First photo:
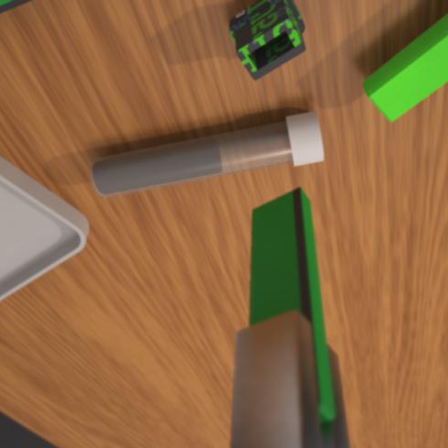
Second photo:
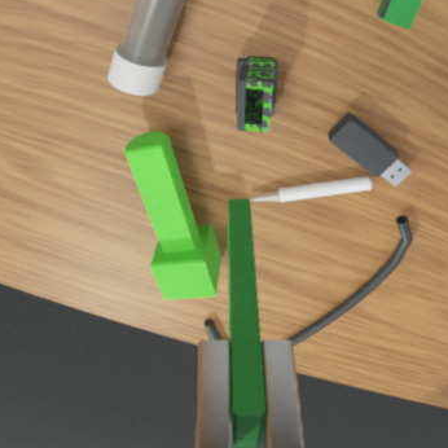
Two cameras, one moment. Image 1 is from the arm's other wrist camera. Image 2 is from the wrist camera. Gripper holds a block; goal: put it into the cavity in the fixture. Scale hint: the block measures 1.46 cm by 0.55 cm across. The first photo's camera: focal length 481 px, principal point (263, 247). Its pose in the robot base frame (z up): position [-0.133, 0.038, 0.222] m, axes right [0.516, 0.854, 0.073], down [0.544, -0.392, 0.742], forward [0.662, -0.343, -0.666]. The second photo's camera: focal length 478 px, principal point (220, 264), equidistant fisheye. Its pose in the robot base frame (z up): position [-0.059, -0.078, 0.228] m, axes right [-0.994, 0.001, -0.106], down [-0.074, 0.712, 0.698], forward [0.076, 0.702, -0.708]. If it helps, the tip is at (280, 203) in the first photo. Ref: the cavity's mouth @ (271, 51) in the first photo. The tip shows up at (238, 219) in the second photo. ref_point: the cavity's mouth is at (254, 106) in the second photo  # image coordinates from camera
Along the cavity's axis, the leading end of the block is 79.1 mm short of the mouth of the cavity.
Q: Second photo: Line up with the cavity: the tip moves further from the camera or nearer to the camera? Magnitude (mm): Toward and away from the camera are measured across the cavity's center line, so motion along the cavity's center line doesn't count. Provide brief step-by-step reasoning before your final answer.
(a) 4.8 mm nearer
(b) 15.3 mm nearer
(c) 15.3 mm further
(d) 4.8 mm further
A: The second photo: tip at (238, 219), cavity at (254, 106)
The first photo: tip at (280, 203), cavity at (271, 51)
Let g be the gap along the axis, d the offset away from the second photo's camera, and s the offset to the right in the second photo
s ≈ -0.8 mm
In the second photo it looks 29.9 mm out along the axis: 0.43 g + 0.9 d = 29.9
In the first photo it looks 37.0 mm out along the axis: 0.44 g - 0.26 d - 0.86 s = 37.0
Solving: g = 79.7 mm, d = -4.8 mm
=> d

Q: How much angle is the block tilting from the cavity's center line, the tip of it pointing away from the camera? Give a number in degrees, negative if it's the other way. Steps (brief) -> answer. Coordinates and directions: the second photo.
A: Tip at (238, 219)
50 mm back along its center line: (245, 381)
If it were straight, that would be at (217, 383)
The difference has a component of 3.6 px nearer to the camera
At about 2.66 px/mm, that's 3.6 / 2.66 = 1.4 mm
Its tail end leans asin(1.4 / 50) = 2° that way, so its tip points further from the camera
=> 2

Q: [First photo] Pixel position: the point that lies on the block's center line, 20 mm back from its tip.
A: (283, 256)

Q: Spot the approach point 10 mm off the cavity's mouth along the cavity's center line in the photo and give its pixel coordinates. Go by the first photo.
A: (273, 64)

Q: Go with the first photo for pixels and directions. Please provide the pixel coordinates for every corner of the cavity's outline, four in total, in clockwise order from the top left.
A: (246, 55), (285, 30), (295, 47), (257, 70)

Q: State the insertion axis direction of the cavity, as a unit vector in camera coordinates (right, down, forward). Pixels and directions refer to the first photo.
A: [-0.07, -0.74, 0.67]

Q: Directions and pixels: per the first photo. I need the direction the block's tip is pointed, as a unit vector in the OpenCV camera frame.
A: [0.00, -0.69, 0.73]

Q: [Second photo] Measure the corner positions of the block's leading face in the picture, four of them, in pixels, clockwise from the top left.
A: (231, 199), (246, 199), (245, 238), (230, 238)

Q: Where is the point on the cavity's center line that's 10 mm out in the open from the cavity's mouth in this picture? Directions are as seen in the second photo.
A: (252, 117)

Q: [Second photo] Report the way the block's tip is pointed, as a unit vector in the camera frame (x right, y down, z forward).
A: [0.00, -0.69, 0.73]

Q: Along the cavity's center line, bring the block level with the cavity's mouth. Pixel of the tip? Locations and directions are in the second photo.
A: (253, 96)

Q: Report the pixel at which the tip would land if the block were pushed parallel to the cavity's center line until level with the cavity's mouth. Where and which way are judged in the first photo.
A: (260, 59)
